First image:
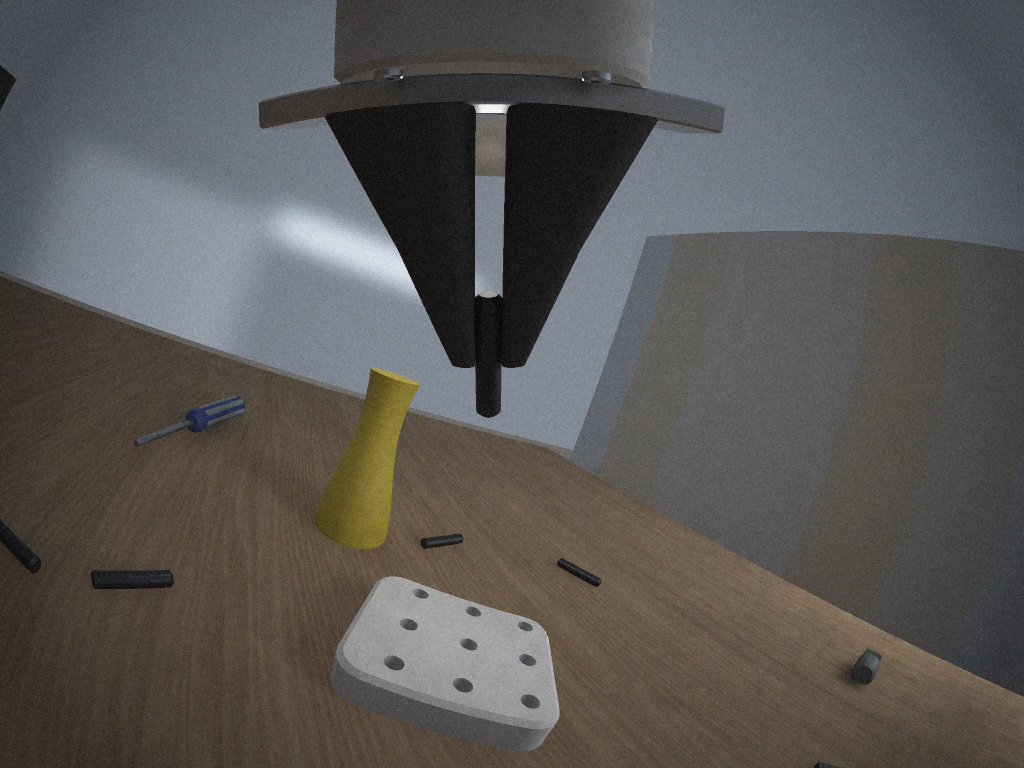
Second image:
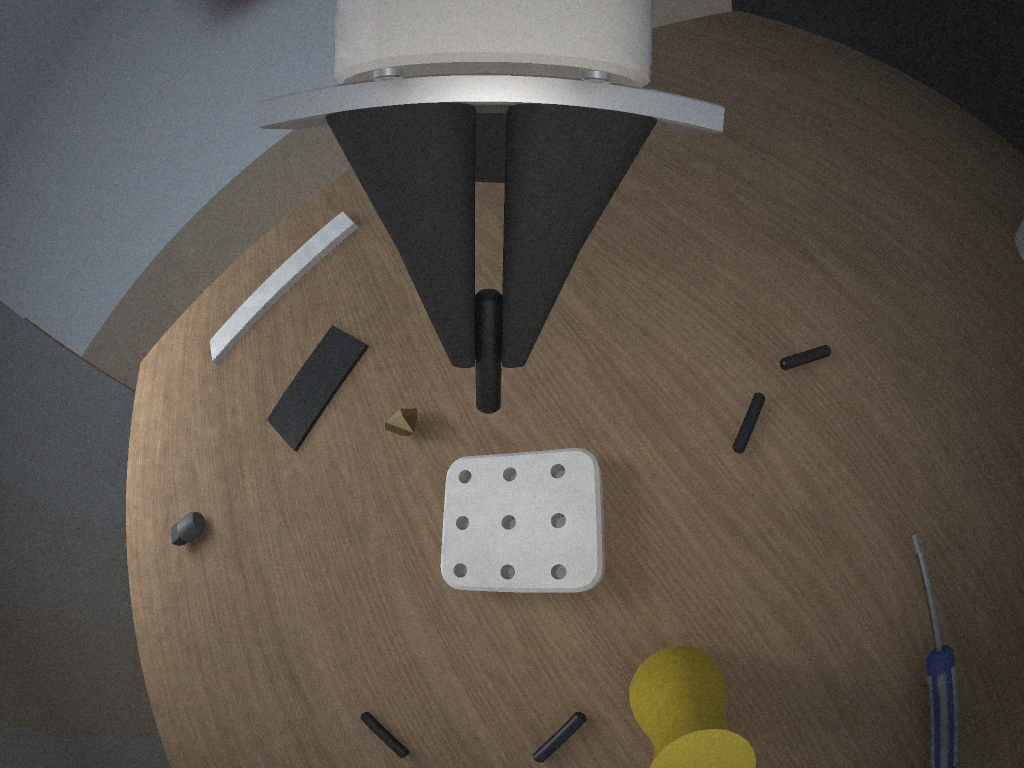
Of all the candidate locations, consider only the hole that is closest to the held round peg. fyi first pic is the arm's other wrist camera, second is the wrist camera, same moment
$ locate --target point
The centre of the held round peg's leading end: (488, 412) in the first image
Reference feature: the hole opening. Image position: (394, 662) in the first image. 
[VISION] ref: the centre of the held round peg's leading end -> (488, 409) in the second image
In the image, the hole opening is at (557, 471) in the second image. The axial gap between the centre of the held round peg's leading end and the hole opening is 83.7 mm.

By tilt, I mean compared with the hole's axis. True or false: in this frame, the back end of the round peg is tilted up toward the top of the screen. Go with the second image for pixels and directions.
True
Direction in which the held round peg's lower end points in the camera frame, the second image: [-0.03, 0.85, 0.53]
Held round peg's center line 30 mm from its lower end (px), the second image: (488, 300)
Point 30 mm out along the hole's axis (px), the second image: (542, 451)
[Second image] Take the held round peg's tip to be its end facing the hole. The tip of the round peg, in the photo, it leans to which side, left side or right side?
left
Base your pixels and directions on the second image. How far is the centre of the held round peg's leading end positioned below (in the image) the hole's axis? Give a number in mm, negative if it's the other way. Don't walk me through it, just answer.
5
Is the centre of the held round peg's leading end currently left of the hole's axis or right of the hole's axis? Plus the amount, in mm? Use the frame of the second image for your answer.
Left, 2 mm
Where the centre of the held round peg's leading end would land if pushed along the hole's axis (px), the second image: (553, 483)
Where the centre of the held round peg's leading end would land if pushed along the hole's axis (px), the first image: (403, 654)
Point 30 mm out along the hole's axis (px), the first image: (417, 591)
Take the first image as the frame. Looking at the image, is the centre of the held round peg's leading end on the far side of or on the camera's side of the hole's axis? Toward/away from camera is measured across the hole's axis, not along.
Far side
